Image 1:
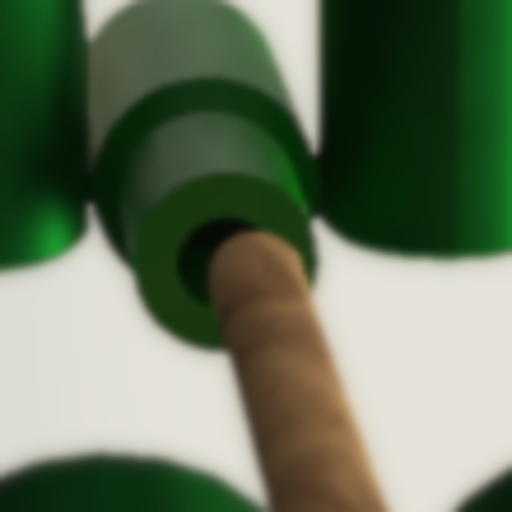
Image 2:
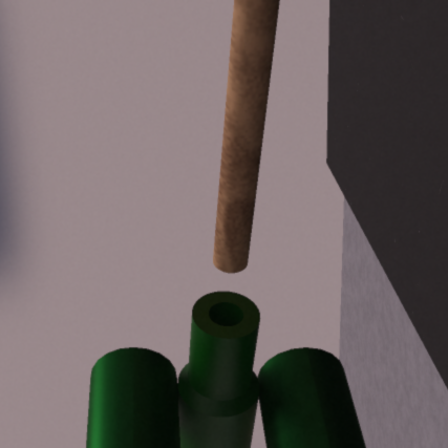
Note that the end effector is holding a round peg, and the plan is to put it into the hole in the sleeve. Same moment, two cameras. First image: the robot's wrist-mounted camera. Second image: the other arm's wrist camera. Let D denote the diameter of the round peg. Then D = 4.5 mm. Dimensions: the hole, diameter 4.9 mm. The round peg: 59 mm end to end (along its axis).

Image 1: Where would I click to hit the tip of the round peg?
[255, 276]
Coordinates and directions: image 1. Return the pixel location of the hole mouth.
[225, 263]
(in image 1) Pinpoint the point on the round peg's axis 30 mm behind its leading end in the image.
[320, 485]
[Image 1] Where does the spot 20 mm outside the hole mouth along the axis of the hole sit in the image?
[257, 384]
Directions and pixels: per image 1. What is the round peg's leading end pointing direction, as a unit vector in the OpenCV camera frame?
[0.00, -0.23, 0.97]
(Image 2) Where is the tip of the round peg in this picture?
[230, 263]
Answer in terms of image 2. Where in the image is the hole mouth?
[226, 314]
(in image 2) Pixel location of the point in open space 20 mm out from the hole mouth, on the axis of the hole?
[238, 197]
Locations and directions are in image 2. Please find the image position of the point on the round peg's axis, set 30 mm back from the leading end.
[252, 40]
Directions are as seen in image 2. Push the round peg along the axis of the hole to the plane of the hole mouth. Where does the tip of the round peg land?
[223, 327]
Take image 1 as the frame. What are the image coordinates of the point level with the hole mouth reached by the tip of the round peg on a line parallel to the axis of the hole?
[236, 212]
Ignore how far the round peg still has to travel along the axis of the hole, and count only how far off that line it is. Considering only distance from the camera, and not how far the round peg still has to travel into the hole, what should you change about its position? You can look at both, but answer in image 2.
Move it farther from the camera
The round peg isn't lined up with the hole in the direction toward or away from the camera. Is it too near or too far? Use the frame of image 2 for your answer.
Too near
